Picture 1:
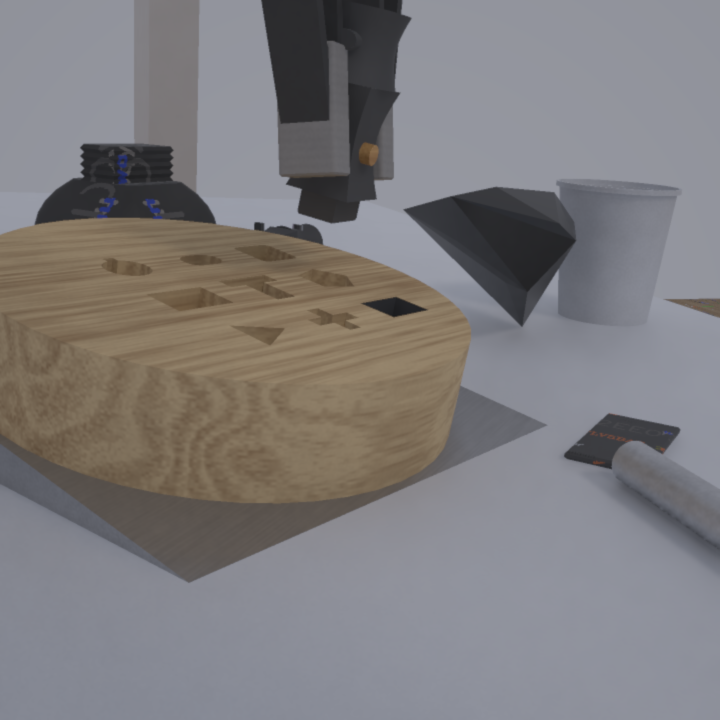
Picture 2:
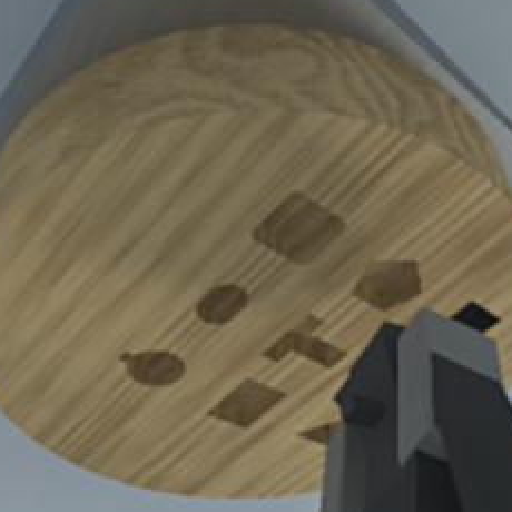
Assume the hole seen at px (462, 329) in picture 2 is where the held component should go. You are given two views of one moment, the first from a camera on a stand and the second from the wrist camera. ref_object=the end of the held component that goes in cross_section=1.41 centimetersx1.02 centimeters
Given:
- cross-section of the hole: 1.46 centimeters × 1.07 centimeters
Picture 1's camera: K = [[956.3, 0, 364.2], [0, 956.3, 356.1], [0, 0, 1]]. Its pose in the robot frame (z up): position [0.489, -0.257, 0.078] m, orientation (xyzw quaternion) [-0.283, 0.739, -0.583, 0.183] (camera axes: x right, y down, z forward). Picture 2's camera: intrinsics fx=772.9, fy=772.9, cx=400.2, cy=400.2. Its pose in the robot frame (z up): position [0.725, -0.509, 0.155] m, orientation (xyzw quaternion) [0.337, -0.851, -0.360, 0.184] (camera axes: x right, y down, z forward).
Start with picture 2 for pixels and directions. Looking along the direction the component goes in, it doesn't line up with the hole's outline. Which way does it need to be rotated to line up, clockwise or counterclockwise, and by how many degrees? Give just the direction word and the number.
clockwise 14.2
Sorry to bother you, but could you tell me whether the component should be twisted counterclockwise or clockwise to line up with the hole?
Clockwise
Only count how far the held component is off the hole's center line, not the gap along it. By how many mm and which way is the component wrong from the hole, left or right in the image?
15.5 mm left
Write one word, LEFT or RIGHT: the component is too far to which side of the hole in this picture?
LEFT
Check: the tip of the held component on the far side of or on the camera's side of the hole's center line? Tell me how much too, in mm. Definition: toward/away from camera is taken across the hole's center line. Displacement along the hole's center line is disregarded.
19.2 mm to the camera's side
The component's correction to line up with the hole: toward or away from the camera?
Away
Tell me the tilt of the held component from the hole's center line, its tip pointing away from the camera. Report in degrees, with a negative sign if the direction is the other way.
1.9
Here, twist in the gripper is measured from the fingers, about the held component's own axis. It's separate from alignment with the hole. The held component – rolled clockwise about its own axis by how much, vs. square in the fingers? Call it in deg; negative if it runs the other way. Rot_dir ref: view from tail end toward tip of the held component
0.4
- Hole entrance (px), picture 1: (395, 306)
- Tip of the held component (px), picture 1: (326, 217)
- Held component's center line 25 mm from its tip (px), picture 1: (347, 119)
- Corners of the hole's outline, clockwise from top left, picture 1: (360, 303), (396, 296), (429, 310), (393, 317)
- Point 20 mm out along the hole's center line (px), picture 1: (410, 229)
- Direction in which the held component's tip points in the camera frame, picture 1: [-0.21, 0.93, 0.29]
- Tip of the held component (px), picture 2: (388, 350)
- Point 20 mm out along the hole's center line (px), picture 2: (484, 401)
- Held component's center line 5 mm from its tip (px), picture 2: (394, 370)
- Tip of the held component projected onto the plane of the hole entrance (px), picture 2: (375, 289)
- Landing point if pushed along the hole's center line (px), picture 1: (316, 277)
